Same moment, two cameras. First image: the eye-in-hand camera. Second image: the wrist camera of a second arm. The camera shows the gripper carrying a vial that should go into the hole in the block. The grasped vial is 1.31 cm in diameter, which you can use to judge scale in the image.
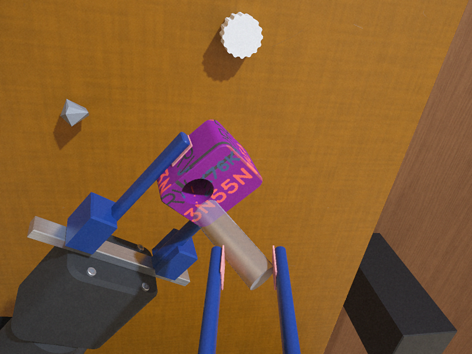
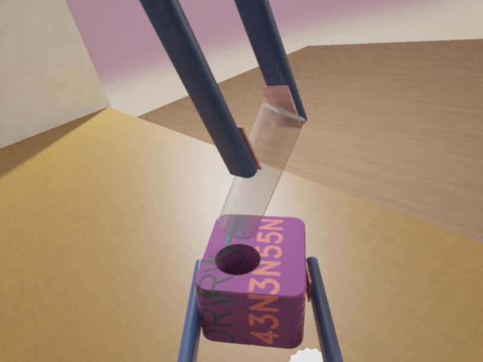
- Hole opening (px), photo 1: (197, 191)
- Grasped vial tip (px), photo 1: (204, 209)
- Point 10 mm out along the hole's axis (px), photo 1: (202, 205)
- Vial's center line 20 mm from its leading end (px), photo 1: (231, 241)
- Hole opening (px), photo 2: (237, 258)
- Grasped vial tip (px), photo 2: (236, 228)
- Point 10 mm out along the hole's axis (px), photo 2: (236, 235)
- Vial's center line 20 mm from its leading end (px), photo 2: (258, 174)
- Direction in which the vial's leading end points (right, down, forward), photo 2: [-0.35, 0.88, 0.34]
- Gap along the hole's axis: 12.8 mm
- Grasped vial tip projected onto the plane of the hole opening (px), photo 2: (237, 258)
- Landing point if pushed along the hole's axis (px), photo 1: (198, 191)
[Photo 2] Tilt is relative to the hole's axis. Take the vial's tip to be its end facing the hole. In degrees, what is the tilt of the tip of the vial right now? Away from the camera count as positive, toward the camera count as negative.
-7°
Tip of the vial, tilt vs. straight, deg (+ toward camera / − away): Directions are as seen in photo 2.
7°
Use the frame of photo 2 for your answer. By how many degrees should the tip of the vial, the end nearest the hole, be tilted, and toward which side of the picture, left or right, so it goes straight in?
23° to the right
